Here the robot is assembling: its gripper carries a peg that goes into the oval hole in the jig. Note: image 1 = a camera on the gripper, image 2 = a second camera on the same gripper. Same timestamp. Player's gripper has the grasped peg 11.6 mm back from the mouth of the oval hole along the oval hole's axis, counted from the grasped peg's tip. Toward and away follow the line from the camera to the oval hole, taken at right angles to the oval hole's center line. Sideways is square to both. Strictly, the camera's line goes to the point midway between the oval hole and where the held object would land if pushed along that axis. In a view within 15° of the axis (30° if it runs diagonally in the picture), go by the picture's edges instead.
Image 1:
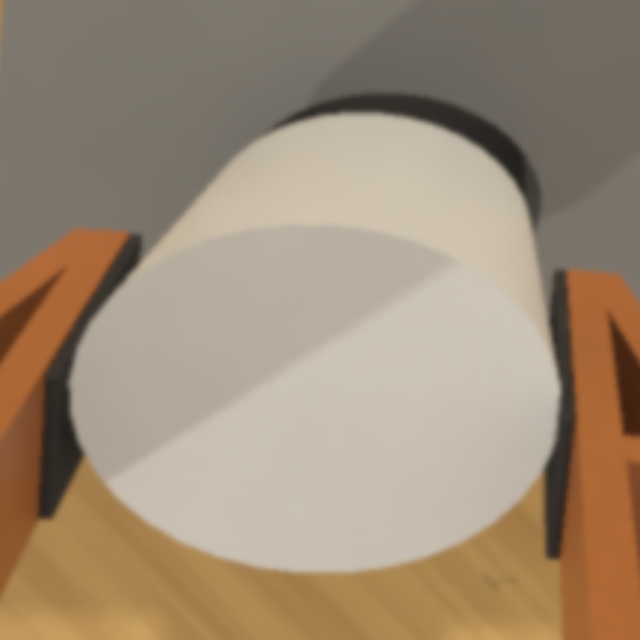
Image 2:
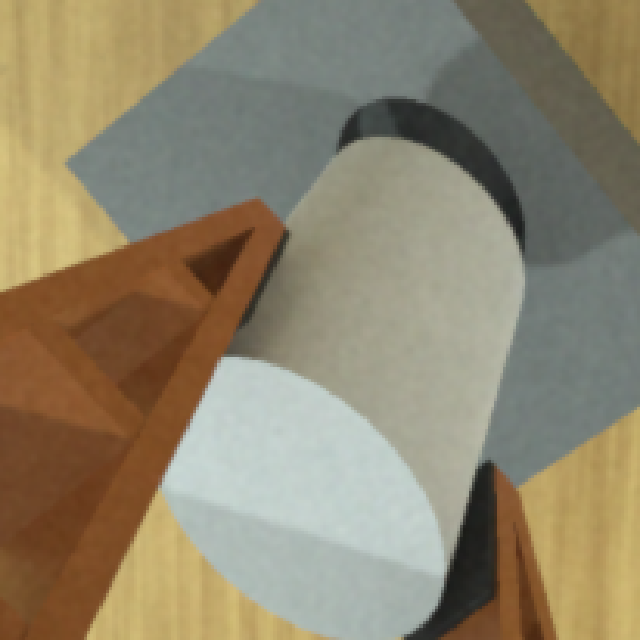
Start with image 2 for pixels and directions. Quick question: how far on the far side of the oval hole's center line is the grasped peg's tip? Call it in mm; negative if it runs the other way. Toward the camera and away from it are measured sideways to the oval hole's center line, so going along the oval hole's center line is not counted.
+0.9
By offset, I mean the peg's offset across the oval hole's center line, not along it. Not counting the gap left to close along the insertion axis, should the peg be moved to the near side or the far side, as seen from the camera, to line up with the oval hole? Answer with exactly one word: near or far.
near
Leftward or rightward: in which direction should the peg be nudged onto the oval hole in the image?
Leftward
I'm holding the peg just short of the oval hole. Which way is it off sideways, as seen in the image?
Right.
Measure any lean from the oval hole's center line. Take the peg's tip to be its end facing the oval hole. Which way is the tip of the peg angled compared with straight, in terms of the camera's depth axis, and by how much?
Toward the camera, 5°
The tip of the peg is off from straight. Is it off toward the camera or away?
toward
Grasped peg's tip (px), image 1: [368, 228]
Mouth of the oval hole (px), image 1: [389, 200]
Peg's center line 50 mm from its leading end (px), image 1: [322, 380]
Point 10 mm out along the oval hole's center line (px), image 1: [390, 226]
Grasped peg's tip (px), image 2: [423, 240]
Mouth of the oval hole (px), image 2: [430, 199]
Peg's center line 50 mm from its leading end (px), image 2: [308, 478]
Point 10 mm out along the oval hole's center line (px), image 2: [415, 223]
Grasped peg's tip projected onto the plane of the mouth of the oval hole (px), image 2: [439, 212]
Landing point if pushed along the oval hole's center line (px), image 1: [368, 198]
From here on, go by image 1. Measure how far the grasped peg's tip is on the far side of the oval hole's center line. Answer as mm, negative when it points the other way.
-0.3
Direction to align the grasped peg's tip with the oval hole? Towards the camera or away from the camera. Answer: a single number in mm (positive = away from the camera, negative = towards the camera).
+0.3
